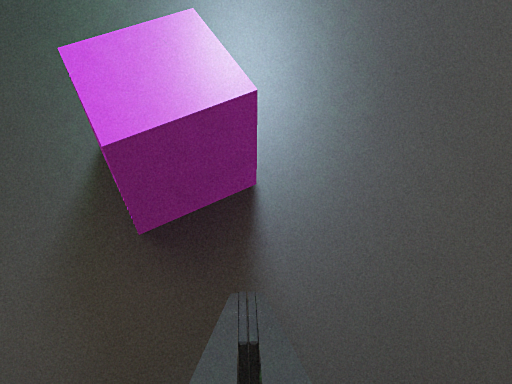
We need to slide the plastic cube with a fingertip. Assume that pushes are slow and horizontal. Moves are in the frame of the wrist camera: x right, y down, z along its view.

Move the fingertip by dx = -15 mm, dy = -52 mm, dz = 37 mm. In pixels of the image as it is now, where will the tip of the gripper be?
(208, 144)

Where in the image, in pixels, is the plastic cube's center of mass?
(165, 121)

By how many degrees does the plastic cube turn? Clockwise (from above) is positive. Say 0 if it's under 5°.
-24

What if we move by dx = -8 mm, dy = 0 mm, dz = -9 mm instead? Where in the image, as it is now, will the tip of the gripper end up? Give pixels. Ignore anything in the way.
(215, 318)

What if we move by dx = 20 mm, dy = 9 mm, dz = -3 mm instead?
(318, 345)

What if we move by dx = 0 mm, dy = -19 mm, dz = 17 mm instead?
(248, 237)
